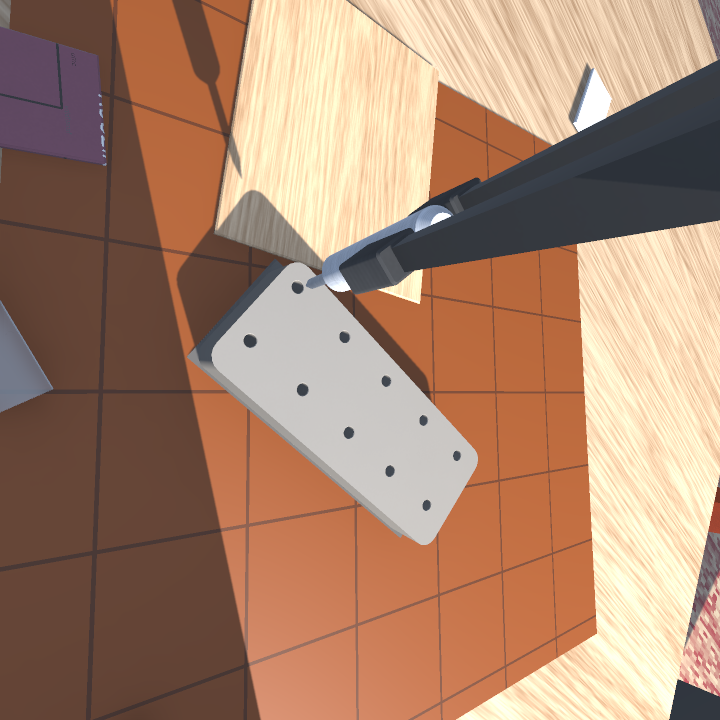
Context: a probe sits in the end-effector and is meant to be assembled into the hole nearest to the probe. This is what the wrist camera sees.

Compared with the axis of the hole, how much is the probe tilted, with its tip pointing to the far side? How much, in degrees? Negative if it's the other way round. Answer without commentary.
+4

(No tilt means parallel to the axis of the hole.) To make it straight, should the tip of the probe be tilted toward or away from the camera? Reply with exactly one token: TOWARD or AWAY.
TOWARD

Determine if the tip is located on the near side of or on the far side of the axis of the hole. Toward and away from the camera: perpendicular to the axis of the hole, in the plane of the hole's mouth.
near side

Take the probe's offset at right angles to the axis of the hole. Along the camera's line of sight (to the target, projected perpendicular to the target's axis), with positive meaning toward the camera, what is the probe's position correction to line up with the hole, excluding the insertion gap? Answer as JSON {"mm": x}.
{"mm": -1.8}

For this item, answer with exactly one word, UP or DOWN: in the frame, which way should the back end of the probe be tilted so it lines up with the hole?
DOWN

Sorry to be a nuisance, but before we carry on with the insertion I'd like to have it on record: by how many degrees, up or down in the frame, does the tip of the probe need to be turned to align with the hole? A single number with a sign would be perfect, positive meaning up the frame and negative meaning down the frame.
+2°

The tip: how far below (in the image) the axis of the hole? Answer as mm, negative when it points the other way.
+0.4
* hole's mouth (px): (297, 286)
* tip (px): (306, 285)
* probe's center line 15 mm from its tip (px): (323, 278)
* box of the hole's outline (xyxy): [291, 280, 303, 293]
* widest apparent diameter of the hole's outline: 13 px
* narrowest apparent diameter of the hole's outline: 11 px
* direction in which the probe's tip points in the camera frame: [-0.45, 0.00, 0.89]
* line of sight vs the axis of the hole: 25 degrees
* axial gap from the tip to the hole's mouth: 10.5 mm
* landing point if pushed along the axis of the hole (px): (293, 289)
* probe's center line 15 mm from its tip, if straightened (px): (327, 279)
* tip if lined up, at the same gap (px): (310, 283)
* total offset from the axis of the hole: 1.8 mm
